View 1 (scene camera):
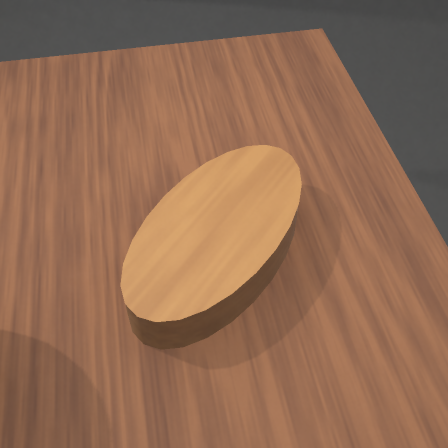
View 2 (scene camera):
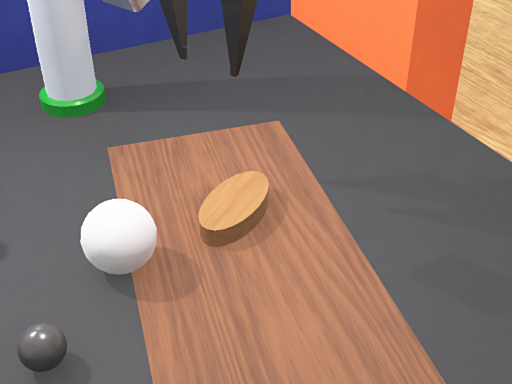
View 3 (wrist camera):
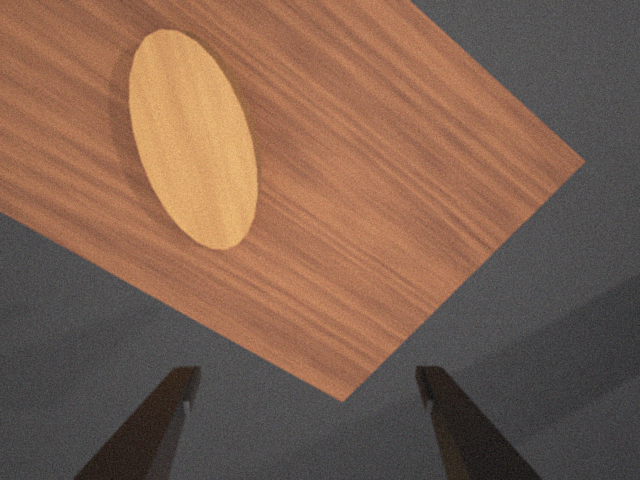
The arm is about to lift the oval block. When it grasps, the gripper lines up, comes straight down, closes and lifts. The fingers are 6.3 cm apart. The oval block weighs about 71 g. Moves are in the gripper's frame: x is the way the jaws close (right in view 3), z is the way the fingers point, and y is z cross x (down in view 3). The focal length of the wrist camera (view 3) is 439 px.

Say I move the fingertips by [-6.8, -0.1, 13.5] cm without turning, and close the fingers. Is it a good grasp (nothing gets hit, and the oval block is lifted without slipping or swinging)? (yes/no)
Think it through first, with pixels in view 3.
Open fingertips: [134, 205] and [246, 206]
Their height above the table: 1.3 cm
Way in: a finger hits the oval block at [244, 209].
Answer: no
